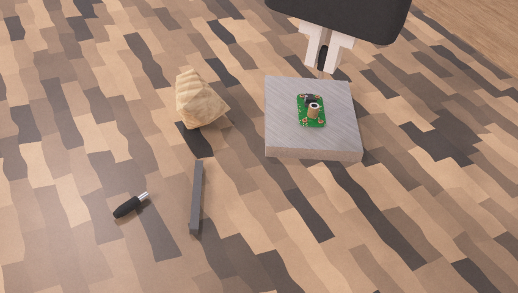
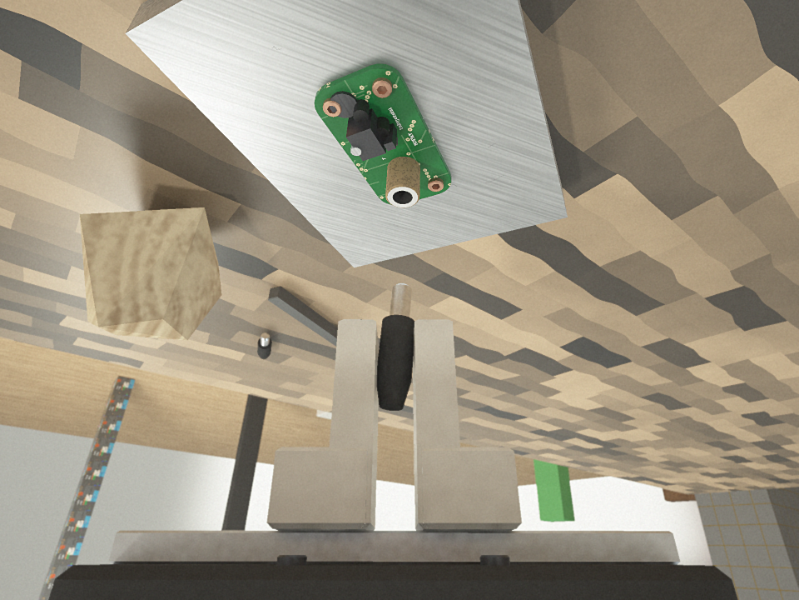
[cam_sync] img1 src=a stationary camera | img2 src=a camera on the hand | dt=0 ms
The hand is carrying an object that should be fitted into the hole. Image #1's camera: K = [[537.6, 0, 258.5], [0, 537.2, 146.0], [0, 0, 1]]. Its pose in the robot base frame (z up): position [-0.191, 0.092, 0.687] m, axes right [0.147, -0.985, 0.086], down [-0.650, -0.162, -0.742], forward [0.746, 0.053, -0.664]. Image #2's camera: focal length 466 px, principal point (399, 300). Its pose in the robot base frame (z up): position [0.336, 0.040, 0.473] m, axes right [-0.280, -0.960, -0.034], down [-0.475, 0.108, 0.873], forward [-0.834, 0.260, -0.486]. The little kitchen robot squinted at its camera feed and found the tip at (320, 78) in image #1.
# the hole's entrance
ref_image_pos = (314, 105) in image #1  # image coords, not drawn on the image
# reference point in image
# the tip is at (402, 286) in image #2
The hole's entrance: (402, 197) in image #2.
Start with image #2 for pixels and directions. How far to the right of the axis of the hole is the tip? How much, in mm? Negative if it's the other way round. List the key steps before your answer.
Tip at (402, 286), hole at (402, 197)
Gap along the axis ≈ 32.0 mm
Pushed straight in, it lands at (405, 198)
Its miss has a component of 2.9 px to the right
Scale that way ≈ 3.23 px/mm
Offset = 2.9 / 3.23 = 0.9 mm
So: 0.9
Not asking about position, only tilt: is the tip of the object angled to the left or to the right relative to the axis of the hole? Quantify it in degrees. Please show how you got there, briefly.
Tip at (402, 286)
30 mm back along its center line: (392, 391)
If it were straight, that would be at (398, 392)
The difference has a component of 6.1 px to the left
At about 4.08 px/mm, that's 6.1 / 4.08 = 1.5 mm
Its tail end leans asin(1.5 / 30) = 3° that way, so its tip points to the right
So: right, 3 degrees
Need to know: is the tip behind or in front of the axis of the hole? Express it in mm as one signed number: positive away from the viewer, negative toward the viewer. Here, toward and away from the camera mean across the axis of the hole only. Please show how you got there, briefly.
Image #2: tip at (402, 286), hole at (402, 197)
Image #1: tip at (320, 78), hole at (314, 105)
Let g be the gap along the axis, d the offset away from image #2's camera, and s the offset to the right in image #2
s ≈ 0.9 mm
In image #2 it looks 24.1 mm out along the axis: 0.75 g + 0.66 d = 24.1
In image #1 it looks 25.4 mm out along the axis: 0.8 g - 0.57 d - 0.15 s = 25.4
Solving: g = 32.0 mm, d = 0.1 mm
So: 0.1
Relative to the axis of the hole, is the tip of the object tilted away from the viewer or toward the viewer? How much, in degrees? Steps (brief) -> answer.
If it were straight, the object would be seen about 59° from end-on
It's seen about 59° from end-on
Its tail end leans 59 - 59 = 0°
So: 0 degrees
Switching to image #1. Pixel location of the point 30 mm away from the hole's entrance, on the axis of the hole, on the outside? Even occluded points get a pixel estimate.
(319, 80)
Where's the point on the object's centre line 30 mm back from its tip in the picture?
(324, 50)
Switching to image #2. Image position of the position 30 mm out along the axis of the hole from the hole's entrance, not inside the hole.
(399, 280)
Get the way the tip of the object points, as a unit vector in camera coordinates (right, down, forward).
[0.08, -0.87, 0.49]
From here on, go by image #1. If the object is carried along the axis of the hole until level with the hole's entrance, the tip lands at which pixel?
(315, 106)
